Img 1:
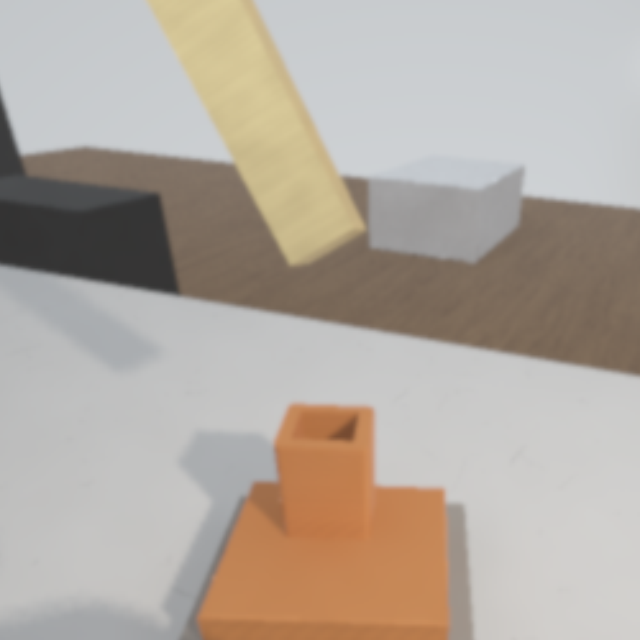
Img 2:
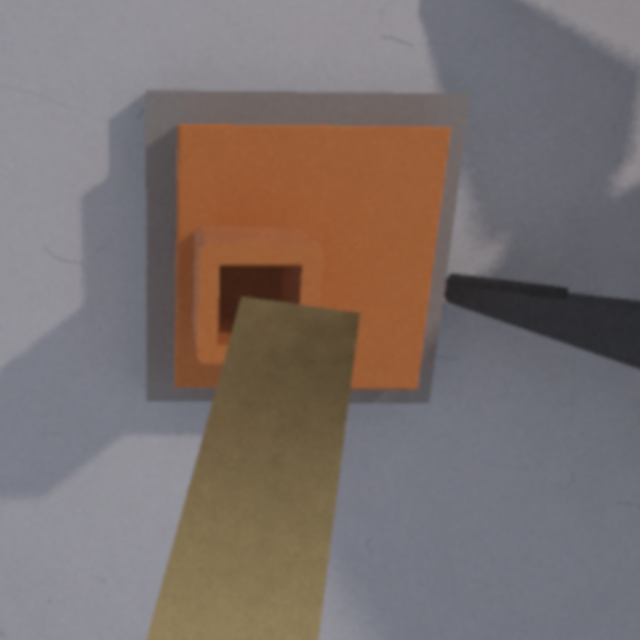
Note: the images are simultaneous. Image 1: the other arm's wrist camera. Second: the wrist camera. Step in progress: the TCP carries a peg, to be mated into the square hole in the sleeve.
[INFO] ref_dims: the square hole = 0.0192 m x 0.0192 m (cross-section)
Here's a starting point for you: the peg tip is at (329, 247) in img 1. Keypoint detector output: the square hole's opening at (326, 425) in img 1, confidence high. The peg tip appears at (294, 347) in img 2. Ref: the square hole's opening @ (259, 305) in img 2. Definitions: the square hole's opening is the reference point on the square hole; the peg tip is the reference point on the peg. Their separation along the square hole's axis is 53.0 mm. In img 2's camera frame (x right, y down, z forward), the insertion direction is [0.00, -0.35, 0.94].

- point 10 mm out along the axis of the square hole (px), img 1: (324, 396)
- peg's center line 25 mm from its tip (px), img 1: (279, 149)
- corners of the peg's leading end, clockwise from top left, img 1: (290, 265), (353, 228), (366, 230), (308, 263)
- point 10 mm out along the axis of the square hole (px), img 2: (263, 315)
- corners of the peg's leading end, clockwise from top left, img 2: (241, 296), (360, 312), (343, 393), (237, 376)
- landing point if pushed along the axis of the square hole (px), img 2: (260, 287)
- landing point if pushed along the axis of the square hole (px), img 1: (339, 425)
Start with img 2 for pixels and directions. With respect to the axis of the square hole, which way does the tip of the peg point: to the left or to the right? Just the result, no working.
right
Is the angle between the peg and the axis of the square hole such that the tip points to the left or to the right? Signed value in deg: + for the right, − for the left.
13.8
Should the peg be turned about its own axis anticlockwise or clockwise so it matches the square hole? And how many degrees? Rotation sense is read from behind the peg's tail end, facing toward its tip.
1.2° anticlockwise
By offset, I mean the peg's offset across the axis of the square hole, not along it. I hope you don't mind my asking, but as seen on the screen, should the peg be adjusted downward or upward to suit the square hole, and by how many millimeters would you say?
Downward, 4.2 mm
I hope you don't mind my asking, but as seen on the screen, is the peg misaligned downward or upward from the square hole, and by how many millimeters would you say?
Upward, 4.2 mm
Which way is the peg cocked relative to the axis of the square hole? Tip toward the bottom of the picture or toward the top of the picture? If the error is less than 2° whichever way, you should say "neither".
up
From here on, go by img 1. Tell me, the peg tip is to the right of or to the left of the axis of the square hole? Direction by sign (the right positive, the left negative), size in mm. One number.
4.2
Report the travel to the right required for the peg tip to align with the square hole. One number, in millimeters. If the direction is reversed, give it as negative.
-4.2
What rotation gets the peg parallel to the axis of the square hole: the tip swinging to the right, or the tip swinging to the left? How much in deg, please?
26.4° left
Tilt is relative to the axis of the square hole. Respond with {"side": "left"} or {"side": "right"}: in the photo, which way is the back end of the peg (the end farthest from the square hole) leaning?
{"side": "left"}
